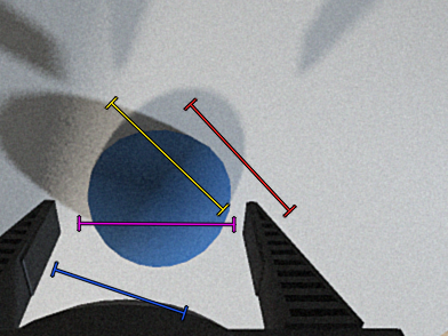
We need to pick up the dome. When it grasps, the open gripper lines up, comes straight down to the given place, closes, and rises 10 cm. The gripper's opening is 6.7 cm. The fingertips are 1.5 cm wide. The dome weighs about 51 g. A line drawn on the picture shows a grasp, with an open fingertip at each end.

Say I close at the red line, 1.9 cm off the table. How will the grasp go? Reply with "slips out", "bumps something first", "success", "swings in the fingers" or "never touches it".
never touches it
